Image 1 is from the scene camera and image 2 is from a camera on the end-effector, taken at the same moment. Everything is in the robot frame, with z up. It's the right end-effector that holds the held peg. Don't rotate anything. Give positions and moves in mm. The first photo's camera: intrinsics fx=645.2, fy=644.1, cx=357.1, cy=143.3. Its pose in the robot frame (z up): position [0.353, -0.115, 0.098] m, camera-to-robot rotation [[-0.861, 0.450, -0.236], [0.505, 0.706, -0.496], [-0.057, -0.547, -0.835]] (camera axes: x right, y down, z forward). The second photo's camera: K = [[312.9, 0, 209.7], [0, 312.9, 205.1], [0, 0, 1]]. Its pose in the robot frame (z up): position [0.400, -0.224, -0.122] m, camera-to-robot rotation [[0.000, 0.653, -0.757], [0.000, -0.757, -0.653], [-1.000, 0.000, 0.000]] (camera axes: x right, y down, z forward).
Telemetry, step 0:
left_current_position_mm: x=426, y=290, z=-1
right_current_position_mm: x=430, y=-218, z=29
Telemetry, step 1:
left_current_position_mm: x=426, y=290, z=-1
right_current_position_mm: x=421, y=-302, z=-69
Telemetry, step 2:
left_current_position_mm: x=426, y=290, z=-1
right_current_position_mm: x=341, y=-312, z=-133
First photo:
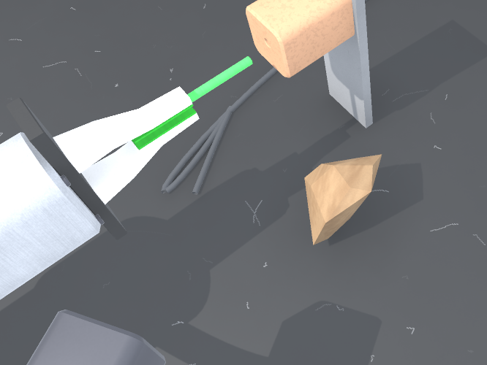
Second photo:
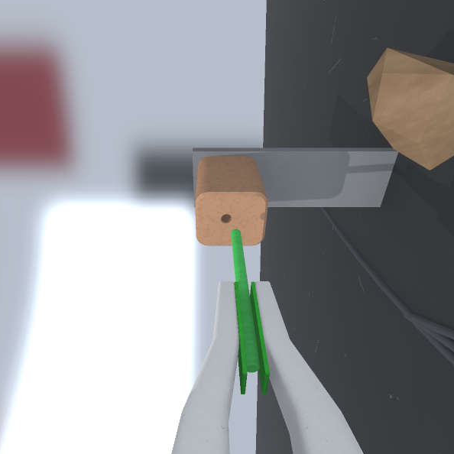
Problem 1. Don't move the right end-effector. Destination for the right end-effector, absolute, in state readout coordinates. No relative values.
x=341, y=-312, z=-133
